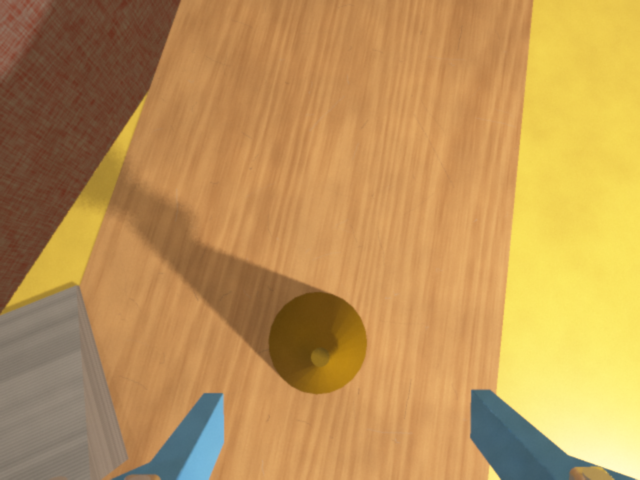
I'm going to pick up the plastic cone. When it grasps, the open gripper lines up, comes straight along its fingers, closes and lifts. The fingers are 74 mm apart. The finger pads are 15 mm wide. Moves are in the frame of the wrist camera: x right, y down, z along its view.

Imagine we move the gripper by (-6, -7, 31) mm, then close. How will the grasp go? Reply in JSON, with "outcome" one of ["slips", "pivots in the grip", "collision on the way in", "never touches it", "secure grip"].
{"outcome": "secure grip"}

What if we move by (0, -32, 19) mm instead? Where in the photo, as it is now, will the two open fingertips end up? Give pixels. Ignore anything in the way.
(238, 298) and (447, 297)

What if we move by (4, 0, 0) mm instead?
(235, 418) and (482, 414)

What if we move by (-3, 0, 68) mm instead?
(255, 347) and (405, 346)

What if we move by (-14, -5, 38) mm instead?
(214, 357) and (396, 355)

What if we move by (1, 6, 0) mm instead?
(226, 436) and (473, 433)

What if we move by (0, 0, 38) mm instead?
(249, 370) and (430, 368)

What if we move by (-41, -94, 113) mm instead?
(207, 172) and (327, 172)
